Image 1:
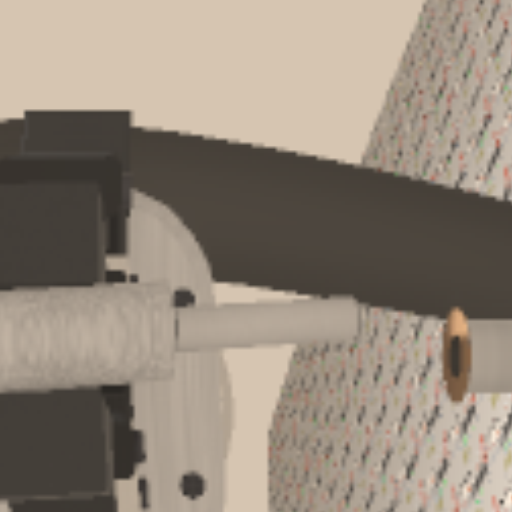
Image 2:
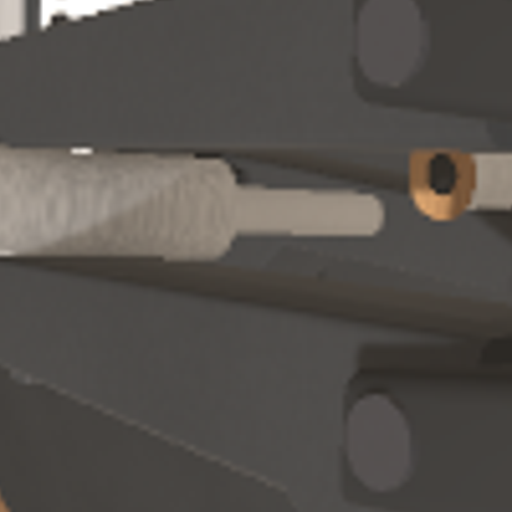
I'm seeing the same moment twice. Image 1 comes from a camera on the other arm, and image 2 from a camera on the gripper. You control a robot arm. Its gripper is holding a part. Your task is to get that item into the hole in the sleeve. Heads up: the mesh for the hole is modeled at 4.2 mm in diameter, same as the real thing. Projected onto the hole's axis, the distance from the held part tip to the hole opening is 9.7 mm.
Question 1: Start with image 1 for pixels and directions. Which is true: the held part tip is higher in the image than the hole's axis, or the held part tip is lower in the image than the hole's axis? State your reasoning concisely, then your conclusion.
Tip at (357, 318), hole at (455, 356)
Gap along the axis ≈ 9.7 mm
Pushed straight in, it lands at (454, 319)
Its miss has a component of 37.1 px toward the top of the picture
Scale that way ≈ 10.43 px/mm
Offset = 37.1 / 10.43 = 3.6 mm
Final answer: higher
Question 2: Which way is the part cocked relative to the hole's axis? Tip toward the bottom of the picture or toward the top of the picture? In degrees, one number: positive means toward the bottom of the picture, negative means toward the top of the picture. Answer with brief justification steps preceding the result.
Tip at (357, 318)
30 mm back along its center line: (37, 339)
If it were straight, that would be at (39, 314)
The difference has a component of 25.3 px toward the bottom of the picture
At about 11.72 px/mm, that's 25.3 / 11.72 = 2.2 mm
Its rear end leans asin(2.2 / 30) = 4° that way, so its tip points toward the top of the picture
Final answer: -4
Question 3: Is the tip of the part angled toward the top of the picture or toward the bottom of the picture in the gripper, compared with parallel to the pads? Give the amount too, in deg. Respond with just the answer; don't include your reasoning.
2° up
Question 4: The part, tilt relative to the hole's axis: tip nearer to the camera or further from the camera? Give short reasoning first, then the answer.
If it were straight, the part would be seen about 78° from end-on
It's seen about 72° from end-on
Its rear end leans 78 - 72 = 6° nearer to the camera, so its tip points further from the camera
Final answer: further
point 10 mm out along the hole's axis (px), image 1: (354, 356)
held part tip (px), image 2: (373, 215)
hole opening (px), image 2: (441, 174)
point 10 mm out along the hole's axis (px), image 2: (370, 177)
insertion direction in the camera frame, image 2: [0.85, -0.07, 0.53]
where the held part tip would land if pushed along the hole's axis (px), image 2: (442, 210)
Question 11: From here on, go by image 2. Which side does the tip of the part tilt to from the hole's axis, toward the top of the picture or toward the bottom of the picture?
down
